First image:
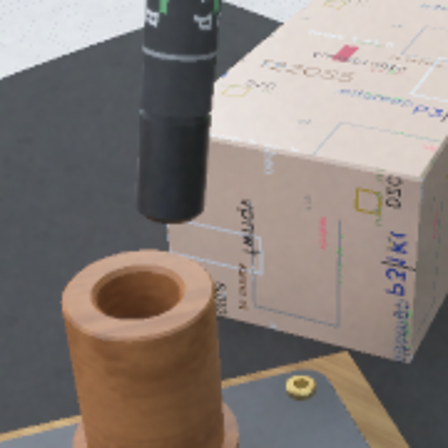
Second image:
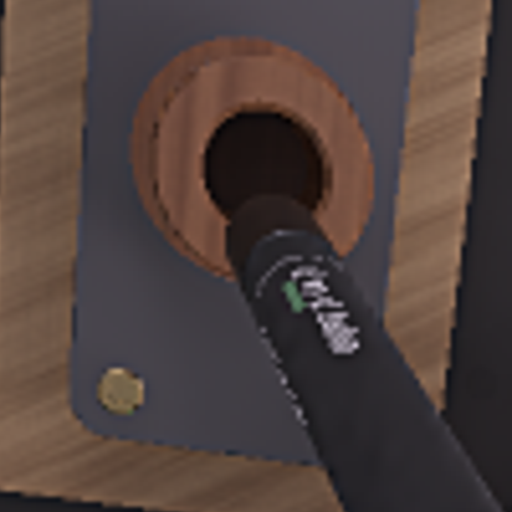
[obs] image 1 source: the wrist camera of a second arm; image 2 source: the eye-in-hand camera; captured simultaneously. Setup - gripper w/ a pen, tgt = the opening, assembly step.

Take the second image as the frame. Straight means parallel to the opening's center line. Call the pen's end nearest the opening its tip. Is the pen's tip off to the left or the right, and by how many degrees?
The left, 4°
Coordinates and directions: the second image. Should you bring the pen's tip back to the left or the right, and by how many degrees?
The right, 4°
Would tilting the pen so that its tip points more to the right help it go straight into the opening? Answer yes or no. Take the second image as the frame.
yes
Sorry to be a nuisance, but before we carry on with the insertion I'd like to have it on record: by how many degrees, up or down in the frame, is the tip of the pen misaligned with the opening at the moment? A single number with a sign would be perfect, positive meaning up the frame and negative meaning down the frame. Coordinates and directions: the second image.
+10°
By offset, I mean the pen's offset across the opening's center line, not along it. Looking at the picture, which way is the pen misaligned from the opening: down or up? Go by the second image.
Down
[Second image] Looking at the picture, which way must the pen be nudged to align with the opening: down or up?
Up
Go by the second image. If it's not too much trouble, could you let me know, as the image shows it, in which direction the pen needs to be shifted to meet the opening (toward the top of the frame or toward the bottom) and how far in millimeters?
Toward the top of the frame, 5.4 mm
